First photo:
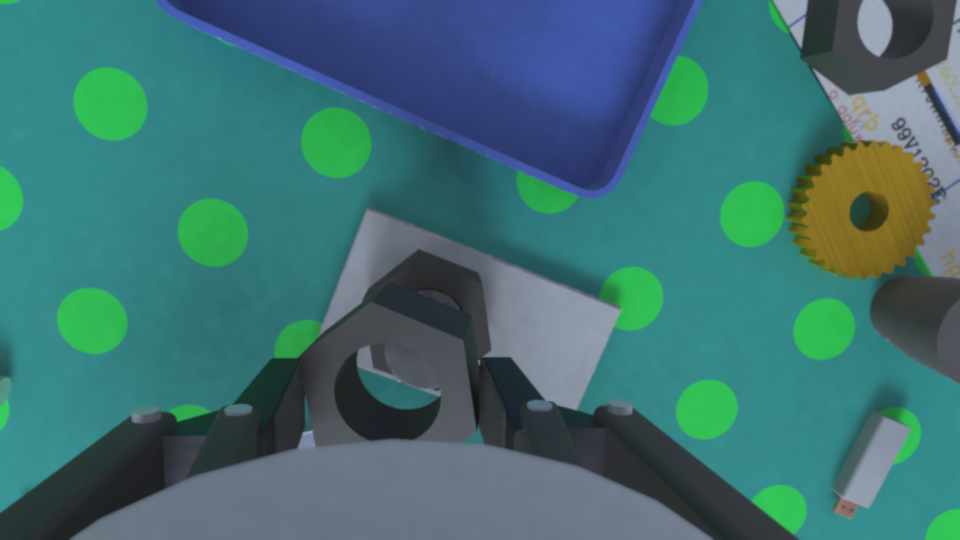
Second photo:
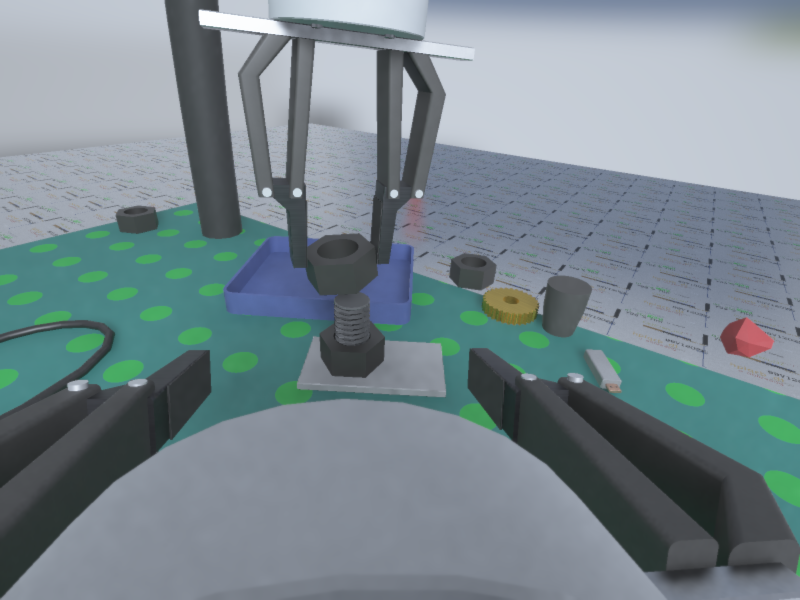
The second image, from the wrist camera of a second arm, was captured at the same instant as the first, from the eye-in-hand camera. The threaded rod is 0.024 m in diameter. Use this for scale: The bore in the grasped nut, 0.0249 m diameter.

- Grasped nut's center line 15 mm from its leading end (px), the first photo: [392, 386]
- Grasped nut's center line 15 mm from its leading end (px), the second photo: [339, 256]
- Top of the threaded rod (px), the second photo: [352, 299]
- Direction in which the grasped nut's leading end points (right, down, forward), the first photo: [0.09, -0.21, 0.97]
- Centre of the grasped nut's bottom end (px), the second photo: [342, 277]
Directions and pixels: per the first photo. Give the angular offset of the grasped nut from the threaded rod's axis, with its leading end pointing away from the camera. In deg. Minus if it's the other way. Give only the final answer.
-3.5
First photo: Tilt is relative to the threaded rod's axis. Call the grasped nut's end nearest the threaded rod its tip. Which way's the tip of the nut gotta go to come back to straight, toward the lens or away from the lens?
Away
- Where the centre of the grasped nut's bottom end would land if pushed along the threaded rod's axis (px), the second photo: [343, 299]
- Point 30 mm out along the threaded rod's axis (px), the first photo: [424, 386]
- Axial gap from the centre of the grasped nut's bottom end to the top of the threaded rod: 15.7 mm
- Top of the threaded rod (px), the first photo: [426, 350]
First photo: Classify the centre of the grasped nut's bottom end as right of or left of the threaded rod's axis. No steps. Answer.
Left
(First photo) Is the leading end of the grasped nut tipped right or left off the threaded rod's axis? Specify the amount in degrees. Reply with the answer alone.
8.2° right
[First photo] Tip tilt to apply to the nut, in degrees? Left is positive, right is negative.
+8.2°
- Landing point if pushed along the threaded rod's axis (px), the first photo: [406, 347]
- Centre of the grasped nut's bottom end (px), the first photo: [404, 364]
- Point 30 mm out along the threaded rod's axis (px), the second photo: [351, 256]
